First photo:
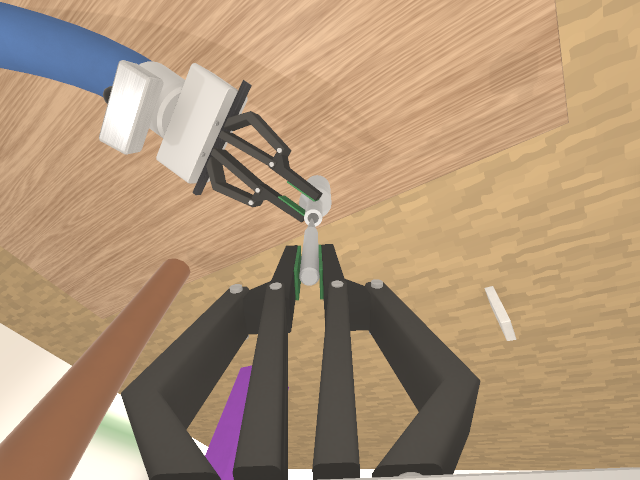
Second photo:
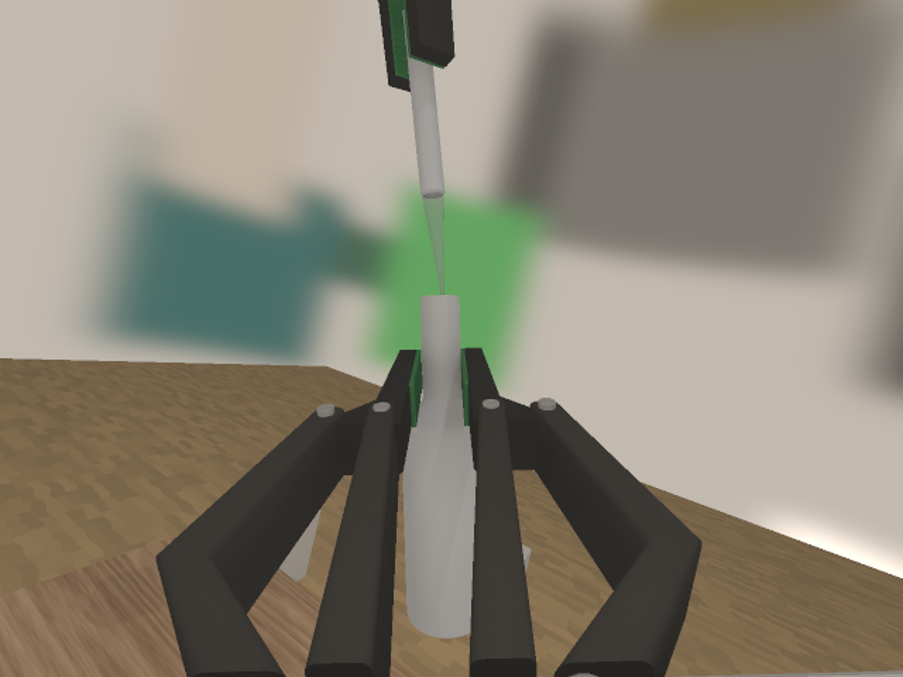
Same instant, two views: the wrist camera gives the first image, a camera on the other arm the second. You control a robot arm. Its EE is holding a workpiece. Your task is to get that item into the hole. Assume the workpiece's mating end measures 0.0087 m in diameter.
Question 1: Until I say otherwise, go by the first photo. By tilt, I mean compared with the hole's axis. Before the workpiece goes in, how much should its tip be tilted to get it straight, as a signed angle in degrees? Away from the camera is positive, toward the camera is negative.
-4°

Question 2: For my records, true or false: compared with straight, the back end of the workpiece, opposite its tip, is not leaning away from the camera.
True

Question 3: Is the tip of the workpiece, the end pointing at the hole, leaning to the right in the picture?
No
